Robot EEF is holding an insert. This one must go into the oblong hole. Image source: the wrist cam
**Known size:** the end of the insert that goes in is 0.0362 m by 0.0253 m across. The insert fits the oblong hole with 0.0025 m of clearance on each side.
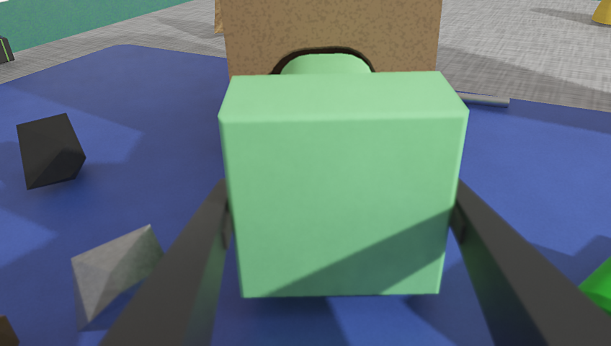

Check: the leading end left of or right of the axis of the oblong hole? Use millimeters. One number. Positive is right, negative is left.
2

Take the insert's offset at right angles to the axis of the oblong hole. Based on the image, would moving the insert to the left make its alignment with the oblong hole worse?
No

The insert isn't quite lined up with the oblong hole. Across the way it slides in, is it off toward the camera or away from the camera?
toward

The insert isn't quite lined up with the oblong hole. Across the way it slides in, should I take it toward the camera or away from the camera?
away

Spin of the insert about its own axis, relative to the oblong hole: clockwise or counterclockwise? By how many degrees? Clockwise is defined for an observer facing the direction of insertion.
clockwise, 0.9 deg
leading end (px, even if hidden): (325, 85)
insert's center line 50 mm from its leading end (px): (332, 147)
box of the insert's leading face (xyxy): [281, 56, 369, 113]
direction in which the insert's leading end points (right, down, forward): [-0.01, -0.51, 0.86]
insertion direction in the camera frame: [-0.07, -0.51, 0.86]
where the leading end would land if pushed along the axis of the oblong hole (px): (324, 83)
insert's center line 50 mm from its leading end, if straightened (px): (344, 146)
